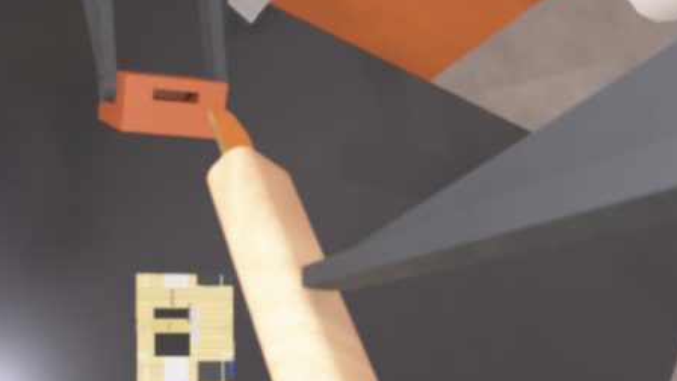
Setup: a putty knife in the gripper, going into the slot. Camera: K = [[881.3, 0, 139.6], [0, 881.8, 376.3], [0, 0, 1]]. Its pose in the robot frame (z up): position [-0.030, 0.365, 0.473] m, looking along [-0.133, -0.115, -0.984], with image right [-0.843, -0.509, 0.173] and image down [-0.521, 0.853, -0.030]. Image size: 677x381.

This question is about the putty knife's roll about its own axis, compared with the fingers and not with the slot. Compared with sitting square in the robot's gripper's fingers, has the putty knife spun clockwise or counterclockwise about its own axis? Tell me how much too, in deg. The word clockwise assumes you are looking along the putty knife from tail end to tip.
Clockwise, 27°
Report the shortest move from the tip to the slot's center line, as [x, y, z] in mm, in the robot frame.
[0.1, -0.2, 0.1]
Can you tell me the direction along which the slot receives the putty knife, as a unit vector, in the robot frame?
[0.23, -0.31, -0.92]
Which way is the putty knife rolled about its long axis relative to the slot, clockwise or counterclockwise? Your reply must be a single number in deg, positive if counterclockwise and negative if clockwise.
-28
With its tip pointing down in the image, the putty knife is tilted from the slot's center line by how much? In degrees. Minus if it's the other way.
-27
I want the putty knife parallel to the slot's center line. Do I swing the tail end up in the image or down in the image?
Up
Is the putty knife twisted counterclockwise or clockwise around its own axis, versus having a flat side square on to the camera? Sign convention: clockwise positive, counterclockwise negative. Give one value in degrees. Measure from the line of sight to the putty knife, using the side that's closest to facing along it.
-29
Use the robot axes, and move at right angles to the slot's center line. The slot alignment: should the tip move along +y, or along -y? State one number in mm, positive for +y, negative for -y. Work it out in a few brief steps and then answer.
Move right ≈ 0.0 mm, along [-0.81, -0.58, -0.01]
Move down in the image ≈ -0.2 mm, along [-0.53, 0.75, -0.38]
y: 0.0 × -0.58 + -0.2 × 0.75 = -0.2 mm
=> -0.2
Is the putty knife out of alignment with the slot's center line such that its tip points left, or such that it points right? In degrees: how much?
Right, 2°
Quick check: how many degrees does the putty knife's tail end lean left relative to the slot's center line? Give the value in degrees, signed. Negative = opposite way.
2
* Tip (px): [222, 109]
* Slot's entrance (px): [176, 96]
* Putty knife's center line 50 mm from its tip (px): [266, 225]
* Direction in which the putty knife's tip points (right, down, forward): [-0.15, -0.74, 0.65]
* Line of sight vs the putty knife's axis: 35°
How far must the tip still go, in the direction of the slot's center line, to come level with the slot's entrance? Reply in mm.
Hard to tell from nearly end-on: about 43 to 75 mm. A side view would help.
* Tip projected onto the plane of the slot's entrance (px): [175, 97]
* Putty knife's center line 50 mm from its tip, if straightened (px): [285, 126]
